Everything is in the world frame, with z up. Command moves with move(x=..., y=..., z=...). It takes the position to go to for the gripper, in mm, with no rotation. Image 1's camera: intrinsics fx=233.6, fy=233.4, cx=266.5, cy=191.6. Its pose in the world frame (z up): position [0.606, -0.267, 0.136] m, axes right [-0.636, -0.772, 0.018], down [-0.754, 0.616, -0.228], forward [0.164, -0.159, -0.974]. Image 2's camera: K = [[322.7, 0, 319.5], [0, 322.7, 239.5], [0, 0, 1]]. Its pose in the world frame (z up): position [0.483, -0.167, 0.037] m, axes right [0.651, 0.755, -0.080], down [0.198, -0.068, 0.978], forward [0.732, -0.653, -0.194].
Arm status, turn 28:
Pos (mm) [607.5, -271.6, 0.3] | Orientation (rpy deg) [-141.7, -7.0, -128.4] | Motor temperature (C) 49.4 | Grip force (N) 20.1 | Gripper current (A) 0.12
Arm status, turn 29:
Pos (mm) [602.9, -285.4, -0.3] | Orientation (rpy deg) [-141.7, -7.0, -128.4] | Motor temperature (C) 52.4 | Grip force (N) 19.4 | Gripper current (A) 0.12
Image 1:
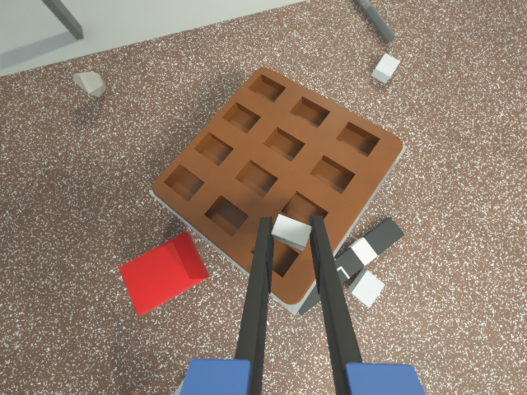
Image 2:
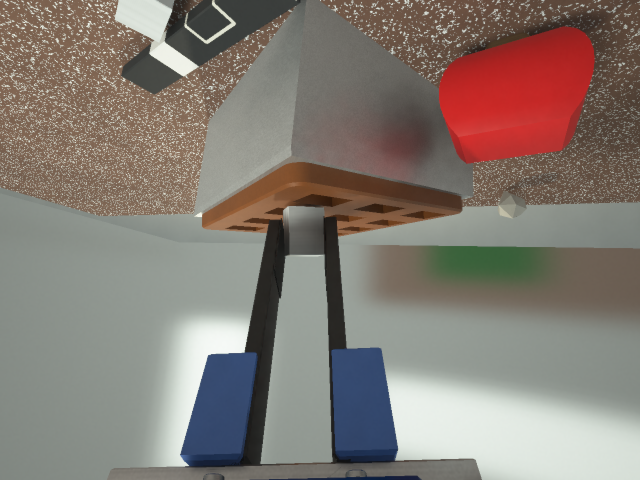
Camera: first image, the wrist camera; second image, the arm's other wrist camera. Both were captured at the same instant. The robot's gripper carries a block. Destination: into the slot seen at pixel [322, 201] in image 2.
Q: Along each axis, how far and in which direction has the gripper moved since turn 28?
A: [-4.6, -13.8, -0.6]
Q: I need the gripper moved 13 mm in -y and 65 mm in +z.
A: move(x=602.9, y=-298.4, z=64.7)
